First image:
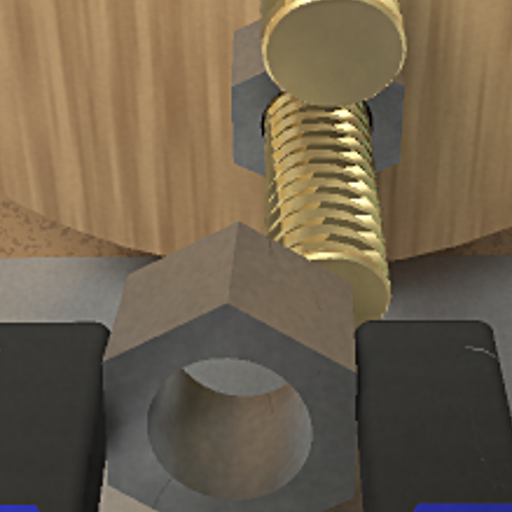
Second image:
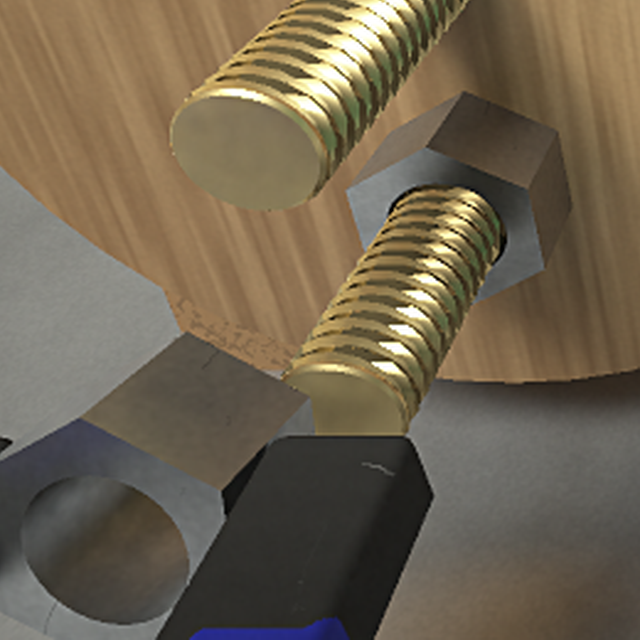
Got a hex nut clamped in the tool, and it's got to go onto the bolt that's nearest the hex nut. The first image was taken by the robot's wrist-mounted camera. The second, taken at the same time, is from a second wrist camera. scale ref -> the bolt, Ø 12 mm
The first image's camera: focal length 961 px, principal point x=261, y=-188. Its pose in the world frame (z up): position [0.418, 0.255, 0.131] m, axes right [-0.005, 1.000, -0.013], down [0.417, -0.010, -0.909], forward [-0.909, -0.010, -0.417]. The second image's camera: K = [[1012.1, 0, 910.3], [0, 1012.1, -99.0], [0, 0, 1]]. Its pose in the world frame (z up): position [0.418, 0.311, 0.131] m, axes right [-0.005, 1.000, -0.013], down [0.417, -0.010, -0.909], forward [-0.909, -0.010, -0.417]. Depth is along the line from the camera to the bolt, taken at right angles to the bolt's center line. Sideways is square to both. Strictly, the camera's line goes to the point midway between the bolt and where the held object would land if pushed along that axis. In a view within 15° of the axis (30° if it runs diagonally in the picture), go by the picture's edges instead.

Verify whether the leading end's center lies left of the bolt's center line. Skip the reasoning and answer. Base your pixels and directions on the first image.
yes
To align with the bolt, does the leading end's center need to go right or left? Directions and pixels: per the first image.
right
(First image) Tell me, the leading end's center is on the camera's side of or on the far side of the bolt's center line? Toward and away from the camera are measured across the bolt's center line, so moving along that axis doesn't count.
camera's side
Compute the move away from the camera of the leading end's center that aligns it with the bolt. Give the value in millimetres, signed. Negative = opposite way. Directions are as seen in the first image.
+1.7
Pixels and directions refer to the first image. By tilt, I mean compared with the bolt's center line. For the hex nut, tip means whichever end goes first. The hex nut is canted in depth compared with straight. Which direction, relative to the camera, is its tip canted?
Away from the camera
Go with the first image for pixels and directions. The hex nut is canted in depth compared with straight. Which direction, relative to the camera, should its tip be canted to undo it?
Toward the camera
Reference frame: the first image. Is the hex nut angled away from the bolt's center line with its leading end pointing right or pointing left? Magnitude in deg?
right, 2.9°
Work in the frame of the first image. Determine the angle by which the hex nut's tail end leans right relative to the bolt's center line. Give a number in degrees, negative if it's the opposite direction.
-2.9
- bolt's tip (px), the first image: x=328, y=300
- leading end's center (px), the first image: x=240, y=333
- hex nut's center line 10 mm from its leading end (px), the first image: x=229, y=428
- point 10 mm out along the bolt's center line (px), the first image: x=335, y=406
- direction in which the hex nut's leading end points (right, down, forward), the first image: [0.06, -0.20, 0.98]
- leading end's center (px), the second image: x=208, y=449
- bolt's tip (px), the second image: x=338, y=414
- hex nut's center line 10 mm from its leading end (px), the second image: x=107, y=549
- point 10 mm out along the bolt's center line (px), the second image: x=272, y=526
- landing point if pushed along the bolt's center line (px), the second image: x=242, y=401
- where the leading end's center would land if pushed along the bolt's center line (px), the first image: x=241, y=287
